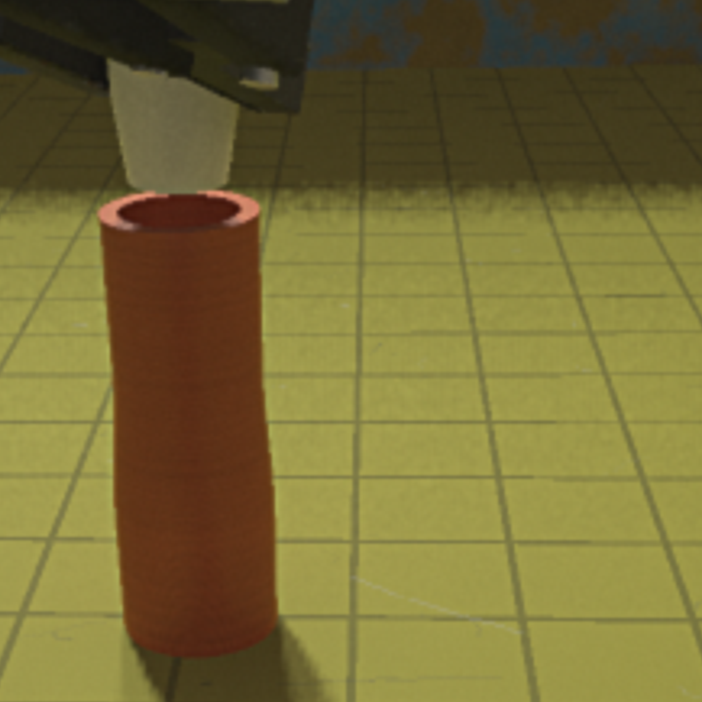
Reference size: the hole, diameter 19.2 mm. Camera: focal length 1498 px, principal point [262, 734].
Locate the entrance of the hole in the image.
[179, 210]
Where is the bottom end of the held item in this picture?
[177, 179]
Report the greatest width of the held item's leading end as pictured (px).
99
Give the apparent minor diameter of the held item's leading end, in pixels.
28
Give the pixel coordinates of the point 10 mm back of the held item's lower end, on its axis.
[175, 109]
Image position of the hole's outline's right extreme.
[241, 207]
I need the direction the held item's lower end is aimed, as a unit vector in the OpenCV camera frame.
[-0.01, 0.81, 0.59]
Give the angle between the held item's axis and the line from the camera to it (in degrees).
74
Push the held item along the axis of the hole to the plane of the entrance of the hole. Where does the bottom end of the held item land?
[179, 215]
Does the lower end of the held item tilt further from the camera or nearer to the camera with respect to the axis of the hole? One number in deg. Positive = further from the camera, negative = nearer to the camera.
2
